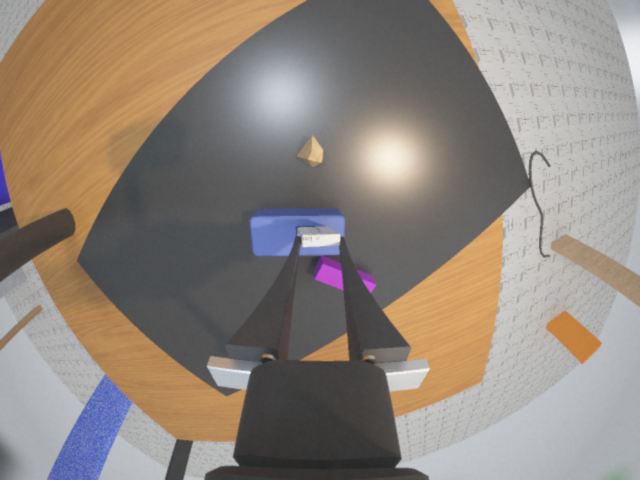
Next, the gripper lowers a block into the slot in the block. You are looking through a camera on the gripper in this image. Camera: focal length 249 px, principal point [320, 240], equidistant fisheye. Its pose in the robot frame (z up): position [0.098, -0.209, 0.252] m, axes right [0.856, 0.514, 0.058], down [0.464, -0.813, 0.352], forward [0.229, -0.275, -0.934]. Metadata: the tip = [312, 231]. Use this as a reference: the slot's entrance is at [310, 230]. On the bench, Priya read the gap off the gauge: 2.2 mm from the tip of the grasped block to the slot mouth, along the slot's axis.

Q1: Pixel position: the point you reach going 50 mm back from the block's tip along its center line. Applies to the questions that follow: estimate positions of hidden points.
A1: [321, 239]
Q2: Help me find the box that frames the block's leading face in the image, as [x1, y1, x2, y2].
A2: [297, 226, 326, 235]
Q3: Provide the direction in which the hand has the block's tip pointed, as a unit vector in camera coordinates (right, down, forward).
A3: [-0.16, -0.16, 0.97]
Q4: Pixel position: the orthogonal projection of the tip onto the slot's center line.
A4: [310, 231]
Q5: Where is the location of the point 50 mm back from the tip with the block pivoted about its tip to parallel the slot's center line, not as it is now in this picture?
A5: [314, 253]
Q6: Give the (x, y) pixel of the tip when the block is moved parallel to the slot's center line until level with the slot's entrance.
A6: [312, 230]
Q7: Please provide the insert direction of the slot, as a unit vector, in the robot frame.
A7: [0.00, 0.00, -1.00]
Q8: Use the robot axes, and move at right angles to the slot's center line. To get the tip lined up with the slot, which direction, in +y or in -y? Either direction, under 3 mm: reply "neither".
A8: neither
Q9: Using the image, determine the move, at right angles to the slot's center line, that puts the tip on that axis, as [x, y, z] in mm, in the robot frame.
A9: [-0.9, -0.7, 0.0]
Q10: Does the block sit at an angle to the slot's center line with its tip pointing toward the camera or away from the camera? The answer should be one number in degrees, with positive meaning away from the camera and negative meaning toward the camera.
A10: 11
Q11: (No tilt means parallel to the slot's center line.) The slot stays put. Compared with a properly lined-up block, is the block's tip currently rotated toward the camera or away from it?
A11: The tip is rotated 11° away from the camera.
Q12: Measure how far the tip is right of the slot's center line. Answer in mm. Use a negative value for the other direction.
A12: 1.2
